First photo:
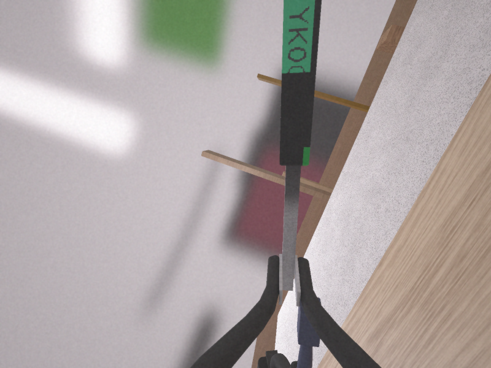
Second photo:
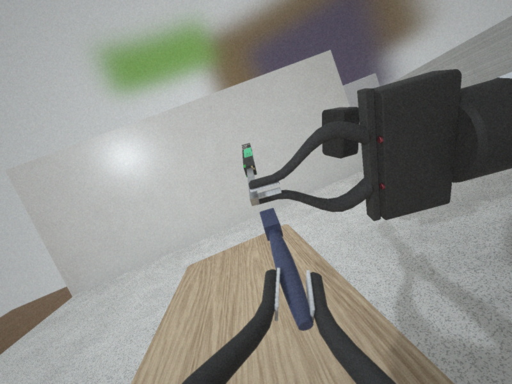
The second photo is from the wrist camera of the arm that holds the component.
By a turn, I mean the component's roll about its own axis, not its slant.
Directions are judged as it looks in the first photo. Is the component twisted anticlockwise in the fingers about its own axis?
No
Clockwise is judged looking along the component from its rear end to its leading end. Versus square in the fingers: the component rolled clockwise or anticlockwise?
Anticlockwise
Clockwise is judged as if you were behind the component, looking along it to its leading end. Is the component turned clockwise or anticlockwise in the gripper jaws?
Anticlockwise
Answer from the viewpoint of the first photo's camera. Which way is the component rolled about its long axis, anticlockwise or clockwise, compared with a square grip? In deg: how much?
Clockwise, 14 degrees
